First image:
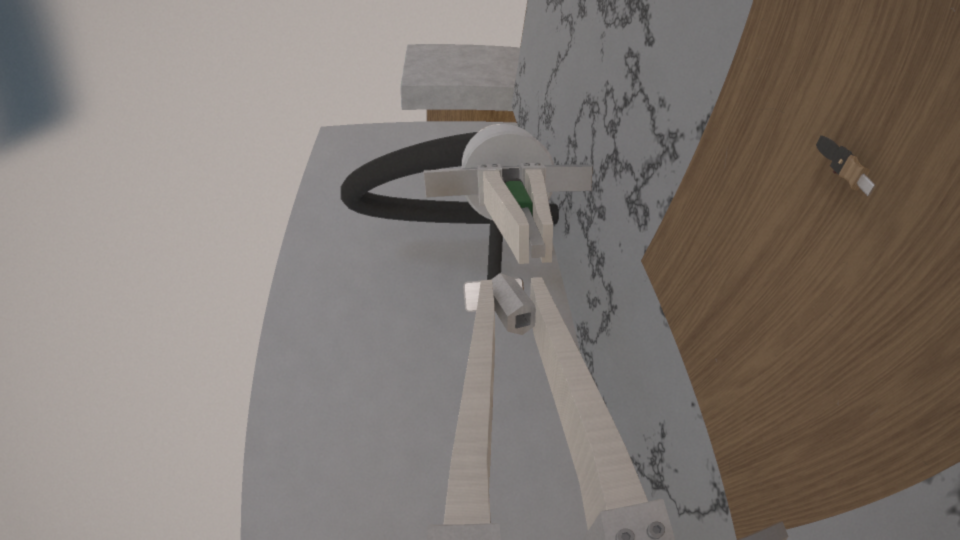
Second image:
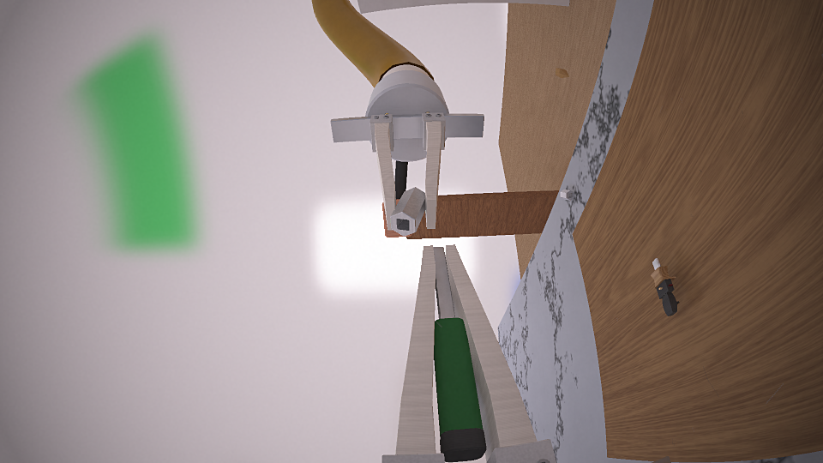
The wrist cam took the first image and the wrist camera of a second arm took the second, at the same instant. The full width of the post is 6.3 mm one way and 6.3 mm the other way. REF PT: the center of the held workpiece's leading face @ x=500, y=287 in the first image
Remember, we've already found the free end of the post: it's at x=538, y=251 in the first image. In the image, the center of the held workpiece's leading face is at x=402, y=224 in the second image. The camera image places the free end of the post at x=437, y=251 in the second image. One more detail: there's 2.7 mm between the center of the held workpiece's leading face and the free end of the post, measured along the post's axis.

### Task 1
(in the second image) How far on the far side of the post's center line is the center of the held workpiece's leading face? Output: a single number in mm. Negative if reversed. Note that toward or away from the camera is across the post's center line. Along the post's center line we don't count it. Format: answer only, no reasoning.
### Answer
-17
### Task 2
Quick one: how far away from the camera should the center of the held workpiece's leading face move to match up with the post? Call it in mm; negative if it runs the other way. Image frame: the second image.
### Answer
17
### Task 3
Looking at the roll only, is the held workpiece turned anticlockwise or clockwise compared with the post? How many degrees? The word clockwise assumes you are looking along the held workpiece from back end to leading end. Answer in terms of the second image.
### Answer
0 deg
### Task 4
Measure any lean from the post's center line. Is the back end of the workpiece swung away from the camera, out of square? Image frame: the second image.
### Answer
No
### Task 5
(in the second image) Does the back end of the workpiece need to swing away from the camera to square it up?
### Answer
Yes
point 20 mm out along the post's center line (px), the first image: x=546, y=272
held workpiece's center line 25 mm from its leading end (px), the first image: x=521, y=318
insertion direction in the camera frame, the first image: [-0.03, -0.46, 0.89]
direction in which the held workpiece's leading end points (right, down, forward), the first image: [-0.31, -0.47, 0.83]
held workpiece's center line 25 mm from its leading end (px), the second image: x=415, y=200
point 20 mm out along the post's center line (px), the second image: x=434, y=230
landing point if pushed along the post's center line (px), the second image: x=402, y=227
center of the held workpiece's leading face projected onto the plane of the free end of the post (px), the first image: x=499, y=284
